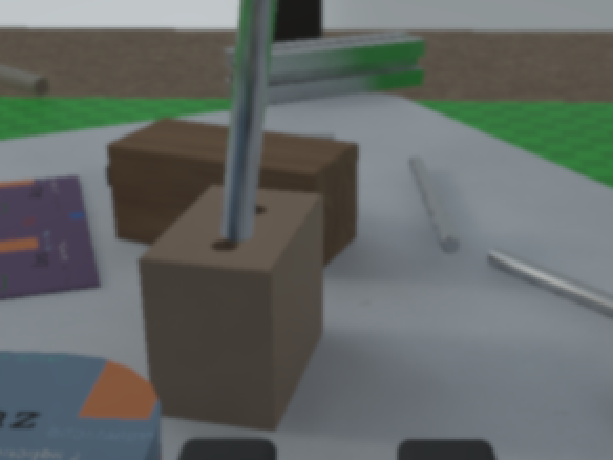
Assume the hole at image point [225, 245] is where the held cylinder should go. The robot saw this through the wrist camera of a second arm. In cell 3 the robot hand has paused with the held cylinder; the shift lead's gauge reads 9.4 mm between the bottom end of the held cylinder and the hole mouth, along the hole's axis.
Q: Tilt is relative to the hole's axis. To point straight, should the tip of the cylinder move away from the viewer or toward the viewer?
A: toward
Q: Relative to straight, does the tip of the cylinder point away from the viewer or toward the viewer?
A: away
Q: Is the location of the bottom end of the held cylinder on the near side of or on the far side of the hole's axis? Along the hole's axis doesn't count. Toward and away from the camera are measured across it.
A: Near side
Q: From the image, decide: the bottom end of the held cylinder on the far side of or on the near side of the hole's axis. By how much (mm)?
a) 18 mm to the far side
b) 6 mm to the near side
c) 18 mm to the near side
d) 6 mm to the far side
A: c
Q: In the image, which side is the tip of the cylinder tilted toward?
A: Left
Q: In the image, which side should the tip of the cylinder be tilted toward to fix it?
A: Right
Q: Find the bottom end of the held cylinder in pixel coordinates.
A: [236, 235]
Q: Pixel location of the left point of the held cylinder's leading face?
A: [224, 235]
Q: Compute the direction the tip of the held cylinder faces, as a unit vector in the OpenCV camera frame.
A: [-0.13, 0.84, 0.53]
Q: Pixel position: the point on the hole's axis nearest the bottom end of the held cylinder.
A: [222, 196]
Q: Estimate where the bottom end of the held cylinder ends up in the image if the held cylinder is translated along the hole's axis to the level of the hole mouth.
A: [238, 289]
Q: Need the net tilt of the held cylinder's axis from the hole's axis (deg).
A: 11
